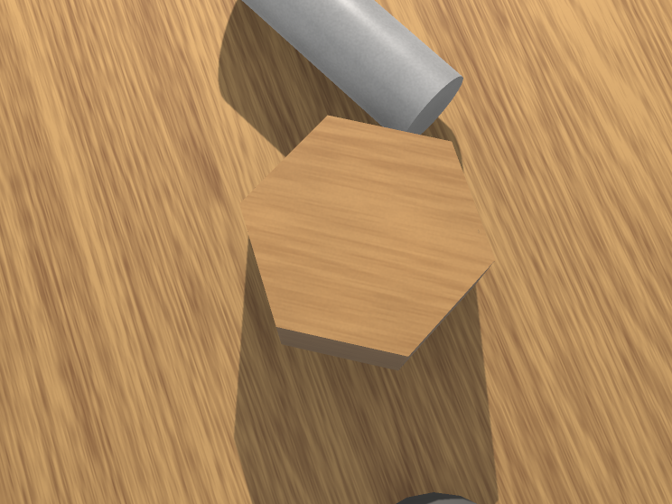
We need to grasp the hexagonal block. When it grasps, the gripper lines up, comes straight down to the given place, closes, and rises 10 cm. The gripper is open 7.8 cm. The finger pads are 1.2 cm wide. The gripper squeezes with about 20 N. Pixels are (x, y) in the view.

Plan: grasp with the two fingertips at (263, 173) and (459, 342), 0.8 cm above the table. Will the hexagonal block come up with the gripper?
Yes.
